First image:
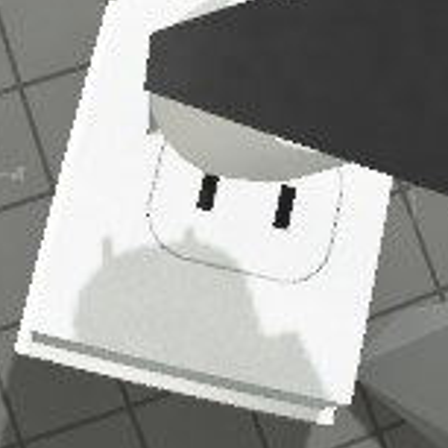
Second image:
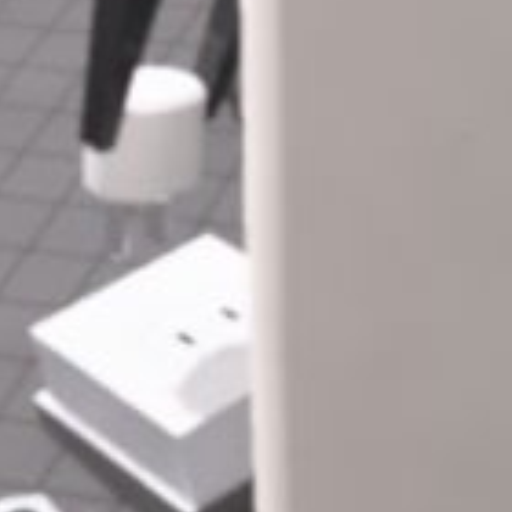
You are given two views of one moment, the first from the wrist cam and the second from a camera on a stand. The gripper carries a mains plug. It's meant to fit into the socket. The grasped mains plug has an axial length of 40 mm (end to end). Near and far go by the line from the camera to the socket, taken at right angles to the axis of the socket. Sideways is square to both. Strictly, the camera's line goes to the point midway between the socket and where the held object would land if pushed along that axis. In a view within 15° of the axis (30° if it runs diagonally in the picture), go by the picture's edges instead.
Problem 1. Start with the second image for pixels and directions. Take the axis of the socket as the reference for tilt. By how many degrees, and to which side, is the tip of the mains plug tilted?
15° to the left
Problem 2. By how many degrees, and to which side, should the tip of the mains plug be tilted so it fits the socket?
15° to the right
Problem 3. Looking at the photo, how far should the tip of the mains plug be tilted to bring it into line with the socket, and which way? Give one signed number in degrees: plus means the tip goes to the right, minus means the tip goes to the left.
15°
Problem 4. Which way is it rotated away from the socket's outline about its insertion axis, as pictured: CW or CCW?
CCW
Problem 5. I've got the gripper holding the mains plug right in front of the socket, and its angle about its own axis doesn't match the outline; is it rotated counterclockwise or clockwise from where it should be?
It's rotated 13° counterclockwise from where it should be.
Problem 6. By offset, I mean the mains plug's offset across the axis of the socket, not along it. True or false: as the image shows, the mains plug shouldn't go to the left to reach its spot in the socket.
True
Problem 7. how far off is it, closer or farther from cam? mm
closer, 4.3 mm
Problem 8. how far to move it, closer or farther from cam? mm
farther, 4.3 mm
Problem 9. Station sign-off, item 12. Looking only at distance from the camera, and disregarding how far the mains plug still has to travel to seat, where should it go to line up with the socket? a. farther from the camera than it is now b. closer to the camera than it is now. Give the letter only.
a
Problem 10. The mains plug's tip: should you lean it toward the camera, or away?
away
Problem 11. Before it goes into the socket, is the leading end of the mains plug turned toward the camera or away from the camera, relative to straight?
toward
